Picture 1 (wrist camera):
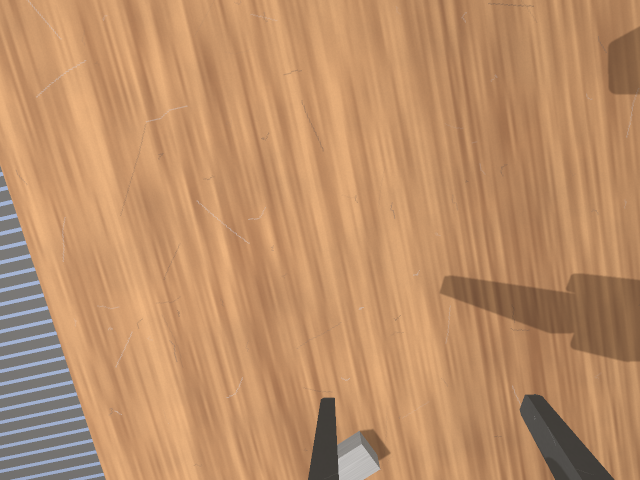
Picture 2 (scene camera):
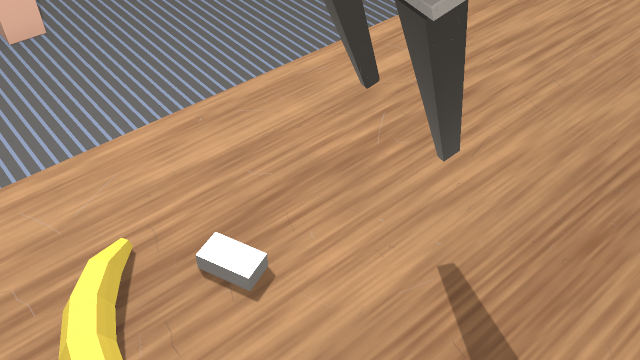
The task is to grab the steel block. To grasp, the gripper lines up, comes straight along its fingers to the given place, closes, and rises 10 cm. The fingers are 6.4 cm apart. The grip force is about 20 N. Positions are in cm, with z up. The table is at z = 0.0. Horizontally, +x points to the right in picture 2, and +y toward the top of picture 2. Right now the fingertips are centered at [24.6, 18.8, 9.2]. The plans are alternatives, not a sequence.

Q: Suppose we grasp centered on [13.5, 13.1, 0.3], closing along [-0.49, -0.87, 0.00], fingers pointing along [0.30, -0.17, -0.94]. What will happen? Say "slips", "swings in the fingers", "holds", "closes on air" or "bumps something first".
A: bumps something first

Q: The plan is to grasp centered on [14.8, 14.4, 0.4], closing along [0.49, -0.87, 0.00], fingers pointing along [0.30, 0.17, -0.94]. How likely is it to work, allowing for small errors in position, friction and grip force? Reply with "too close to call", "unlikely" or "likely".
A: unlikely

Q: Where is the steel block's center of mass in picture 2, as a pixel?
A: [232, 260]
